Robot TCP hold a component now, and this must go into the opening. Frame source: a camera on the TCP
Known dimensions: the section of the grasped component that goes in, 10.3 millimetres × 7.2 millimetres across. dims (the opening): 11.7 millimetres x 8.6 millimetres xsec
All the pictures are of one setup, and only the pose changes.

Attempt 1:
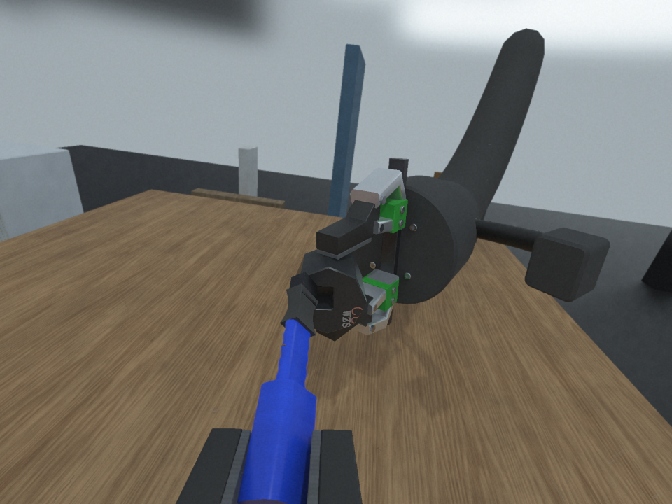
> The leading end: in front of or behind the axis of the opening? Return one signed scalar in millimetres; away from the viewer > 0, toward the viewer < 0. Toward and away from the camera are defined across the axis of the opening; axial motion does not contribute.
-9.8

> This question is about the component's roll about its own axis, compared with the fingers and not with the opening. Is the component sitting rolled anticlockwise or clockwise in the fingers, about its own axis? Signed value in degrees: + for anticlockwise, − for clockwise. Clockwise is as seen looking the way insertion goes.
31

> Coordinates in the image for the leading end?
x=304, y=281

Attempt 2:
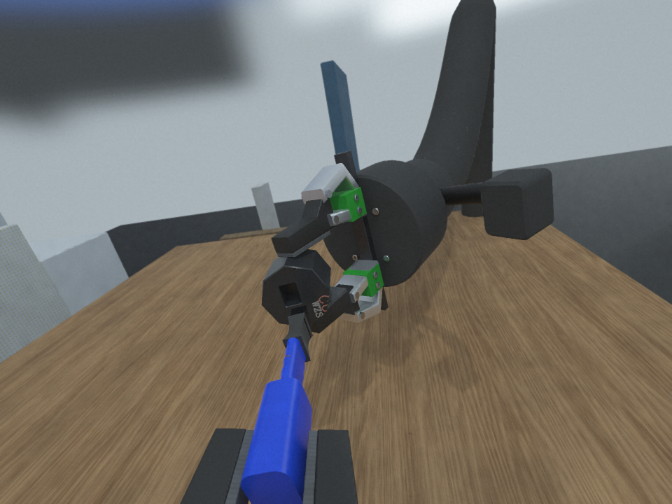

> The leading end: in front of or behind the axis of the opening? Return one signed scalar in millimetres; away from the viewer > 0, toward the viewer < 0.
3.2

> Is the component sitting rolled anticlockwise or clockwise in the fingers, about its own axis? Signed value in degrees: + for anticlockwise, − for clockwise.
17

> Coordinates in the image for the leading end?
x=302, y=315

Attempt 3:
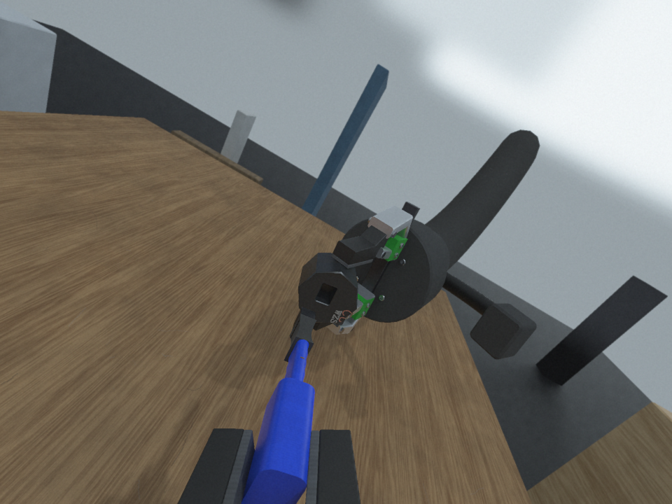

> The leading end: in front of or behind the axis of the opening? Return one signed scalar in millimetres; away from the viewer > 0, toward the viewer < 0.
-2.4

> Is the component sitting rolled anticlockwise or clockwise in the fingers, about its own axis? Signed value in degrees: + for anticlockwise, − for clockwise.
-24

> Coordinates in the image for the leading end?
x=304, y=317

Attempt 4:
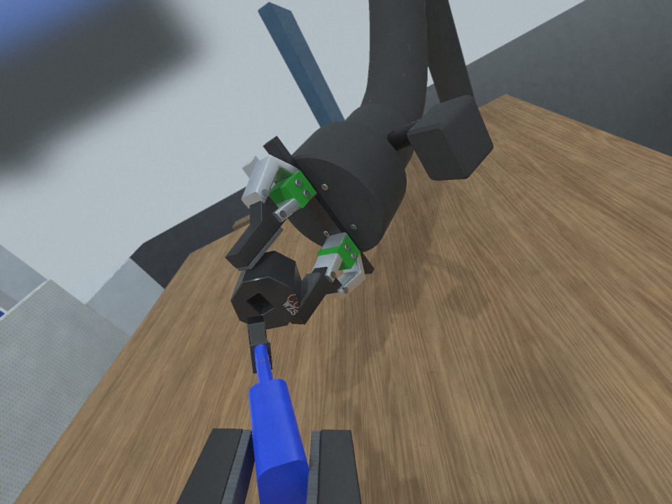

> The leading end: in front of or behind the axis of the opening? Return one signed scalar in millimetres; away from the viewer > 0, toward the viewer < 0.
-1.6

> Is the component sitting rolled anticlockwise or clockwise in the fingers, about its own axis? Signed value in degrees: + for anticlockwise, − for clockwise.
2

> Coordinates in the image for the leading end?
x=255, y=325

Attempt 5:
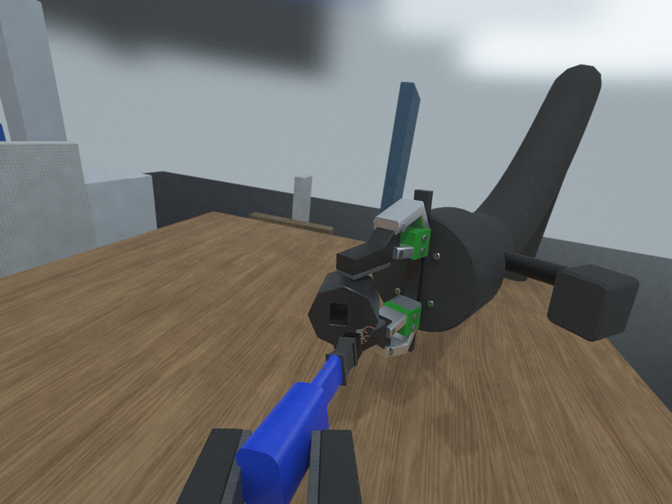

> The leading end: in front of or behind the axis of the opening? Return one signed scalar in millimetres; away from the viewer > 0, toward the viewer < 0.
6.5

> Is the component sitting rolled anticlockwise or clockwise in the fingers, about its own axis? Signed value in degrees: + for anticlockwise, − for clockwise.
7

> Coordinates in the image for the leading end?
x=354, y=342
